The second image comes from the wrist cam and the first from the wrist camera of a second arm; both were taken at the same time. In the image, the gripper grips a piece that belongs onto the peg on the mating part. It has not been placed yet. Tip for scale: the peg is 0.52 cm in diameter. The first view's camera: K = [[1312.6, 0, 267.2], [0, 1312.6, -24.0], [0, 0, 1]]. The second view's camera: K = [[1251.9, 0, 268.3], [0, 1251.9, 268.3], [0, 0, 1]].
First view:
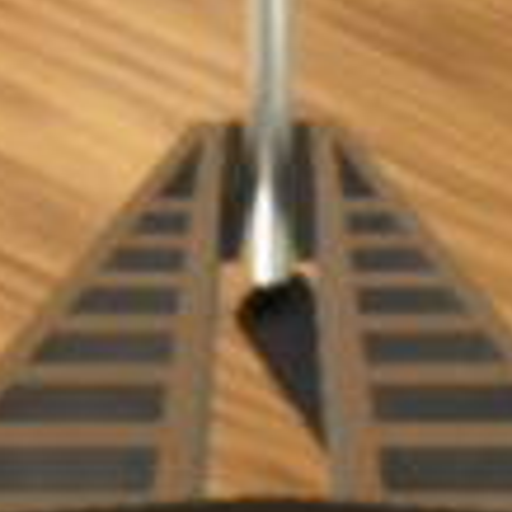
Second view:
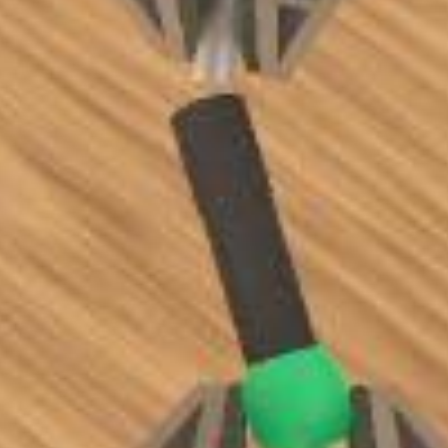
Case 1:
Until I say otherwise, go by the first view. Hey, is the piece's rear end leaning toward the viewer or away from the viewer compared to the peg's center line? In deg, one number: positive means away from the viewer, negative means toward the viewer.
2
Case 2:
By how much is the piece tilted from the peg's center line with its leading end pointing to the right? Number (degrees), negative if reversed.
-28
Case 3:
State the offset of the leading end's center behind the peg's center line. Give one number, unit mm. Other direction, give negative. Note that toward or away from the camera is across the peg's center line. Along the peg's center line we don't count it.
-1.1
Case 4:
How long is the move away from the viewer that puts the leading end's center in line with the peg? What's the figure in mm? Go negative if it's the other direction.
1.1
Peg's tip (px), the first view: [267, 270]
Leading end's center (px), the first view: [270, 298]
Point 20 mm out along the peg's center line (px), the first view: [267, 418]
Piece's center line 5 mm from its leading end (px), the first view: [291, 331]
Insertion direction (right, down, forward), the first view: [0.00, -0.94, -0.34]
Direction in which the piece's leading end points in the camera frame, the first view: [-0.48, -0.82, -0.32]
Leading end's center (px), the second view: [206, 108]
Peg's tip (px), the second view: [210, 87]
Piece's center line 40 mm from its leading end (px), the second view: [302, 423]
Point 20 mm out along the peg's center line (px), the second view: [175, 242]
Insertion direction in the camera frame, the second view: [0.20, -0.96, 0.18]
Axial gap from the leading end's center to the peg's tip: 3.0 mm
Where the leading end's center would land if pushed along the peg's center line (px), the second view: [211, 85]
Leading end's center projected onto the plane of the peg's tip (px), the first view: [270, 275]
